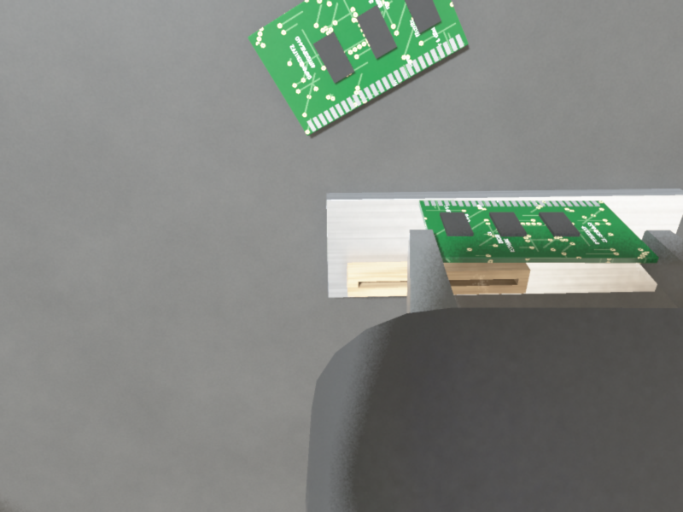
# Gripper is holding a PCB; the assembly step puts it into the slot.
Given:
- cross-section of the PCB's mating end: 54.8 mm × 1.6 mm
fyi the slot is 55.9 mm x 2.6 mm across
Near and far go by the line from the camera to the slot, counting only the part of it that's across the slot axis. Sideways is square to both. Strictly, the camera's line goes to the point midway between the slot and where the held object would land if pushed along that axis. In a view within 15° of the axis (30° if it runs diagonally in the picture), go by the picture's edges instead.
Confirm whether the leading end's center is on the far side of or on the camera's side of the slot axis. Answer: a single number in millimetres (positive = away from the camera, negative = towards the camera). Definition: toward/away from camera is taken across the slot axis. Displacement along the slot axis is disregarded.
-21
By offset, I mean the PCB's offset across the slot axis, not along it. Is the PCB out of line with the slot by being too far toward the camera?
Yes
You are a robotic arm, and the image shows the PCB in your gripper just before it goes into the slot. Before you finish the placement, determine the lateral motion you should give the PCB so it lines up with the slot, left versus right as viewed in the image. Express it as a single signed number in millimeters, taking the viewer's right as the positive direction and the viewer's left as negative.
-32 mm
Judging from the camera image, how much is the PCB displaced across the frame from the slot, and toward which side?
32 mm toward the right
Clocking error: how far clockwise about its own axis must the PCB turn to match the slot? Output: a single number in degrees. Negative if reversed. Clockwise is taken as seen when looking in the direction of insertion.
0
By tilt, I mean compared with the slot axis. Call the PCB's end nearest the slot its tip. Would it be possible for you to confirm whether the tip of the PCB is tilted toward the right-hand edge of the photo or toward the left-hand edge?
It is tilted toward the right-hand edge.
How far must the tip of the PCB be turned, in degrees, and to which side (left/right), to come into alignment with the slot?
2 degrees, left
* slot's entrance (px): x=438, y=283
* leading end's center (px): x=509, y=202
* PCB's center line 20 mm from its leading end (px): x=530, y=234
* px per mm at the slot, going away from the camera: 2.4
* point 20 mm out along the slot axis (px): x=451, y=318
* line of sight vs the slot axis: 35°
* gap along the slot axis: 9 mm
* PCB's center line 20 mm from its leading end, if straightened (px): x=533, y=233
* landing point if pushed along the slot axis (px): x=501, y=191
